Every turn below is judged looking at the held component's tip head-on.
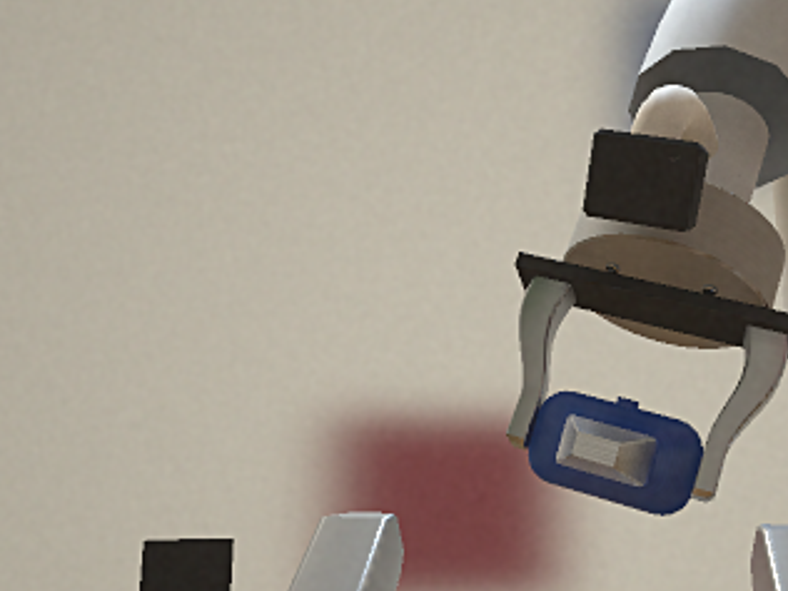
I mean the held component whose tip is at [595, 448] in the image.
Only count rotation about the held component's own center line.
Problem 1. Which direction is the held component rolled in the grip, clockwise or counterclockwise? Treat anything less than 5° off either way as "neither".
neither
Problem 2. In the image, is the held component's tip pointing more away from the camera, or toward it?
Toward
